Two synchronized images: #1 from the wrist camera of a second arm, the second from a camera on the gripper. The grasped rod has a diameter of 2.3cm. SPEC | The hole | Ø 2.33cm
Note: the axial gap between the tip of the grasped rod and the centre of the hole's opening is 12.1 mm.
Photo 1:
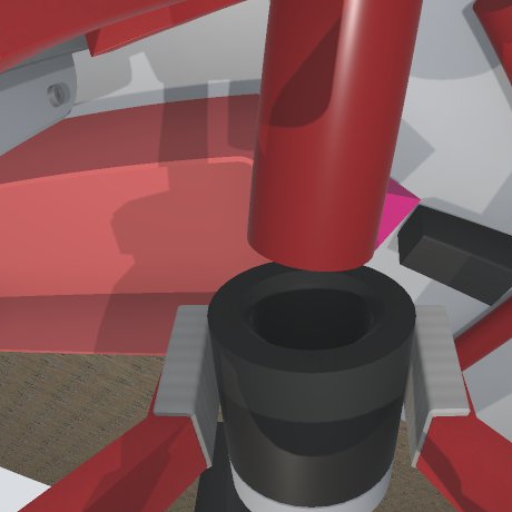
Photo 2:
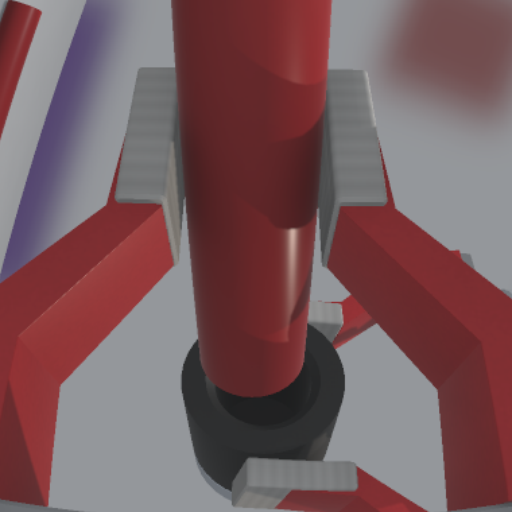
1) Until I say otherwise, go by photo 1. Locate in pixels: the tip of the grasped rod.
(310, 240)
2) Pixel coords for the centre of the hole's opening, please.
(311, 305)
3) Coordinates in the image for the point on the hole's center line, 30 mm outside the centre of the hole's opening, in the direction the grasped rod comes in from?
(311, 147)
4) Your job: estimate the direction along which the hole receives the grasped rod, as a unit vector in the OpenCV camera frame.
[0.00, 0.81, 0.59]
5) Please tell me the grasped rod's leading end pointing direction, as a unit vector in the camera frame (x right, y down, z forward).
[-0.13, 0.81, 0.57]
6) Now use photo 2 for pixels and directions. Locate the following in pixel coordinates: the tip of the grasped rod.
(252, 354)
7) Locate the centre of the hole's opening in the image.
(263, 378)
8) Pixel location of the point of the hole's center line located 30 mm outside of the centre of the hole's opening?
(266, 310)
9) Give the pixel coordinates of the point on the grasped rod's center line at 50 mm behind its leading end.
(251, 174)
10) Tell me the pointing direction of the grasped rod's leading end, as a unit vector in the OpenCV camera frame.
[0.00, 0.85, 0.52]
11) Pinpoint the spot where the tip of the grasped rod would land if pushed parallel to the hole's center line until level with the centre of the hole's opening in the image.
(251, 378)
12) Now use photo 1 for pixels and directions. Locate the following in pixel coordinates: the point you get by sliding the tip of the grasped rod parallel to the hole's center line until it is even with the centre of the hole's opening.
(310, 297)
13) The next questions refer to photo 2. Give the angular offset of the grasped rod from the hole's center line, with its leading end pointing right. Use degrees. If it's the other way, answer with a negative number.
+1
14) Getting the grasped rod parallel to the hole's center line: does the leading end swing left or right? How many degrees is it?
Left, 1 degree
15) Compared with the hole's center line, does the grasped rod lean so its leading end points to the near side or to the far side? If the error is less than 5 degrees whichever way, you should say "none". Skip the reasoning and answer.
Near side
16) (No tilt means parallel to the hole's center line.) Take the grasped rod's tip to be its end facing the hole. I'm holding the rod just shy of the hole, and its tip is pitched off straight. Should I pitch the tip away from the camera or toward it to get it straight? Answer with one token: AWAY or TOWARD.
AWAY
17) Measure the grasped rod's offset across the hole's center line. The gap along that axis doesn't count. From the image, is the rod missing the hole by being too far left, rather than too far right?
Yes
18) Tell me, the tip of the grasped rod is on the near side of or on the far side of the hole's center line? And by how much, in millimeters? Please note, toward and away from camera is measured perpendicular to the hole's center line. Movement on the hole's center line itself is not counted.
Near side, 0.2 mm
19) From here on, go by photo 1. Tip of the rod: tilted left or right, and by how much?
Left by 7°
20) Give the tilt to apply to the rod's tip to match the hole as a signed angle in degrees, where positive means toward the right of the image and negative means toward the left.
+7°
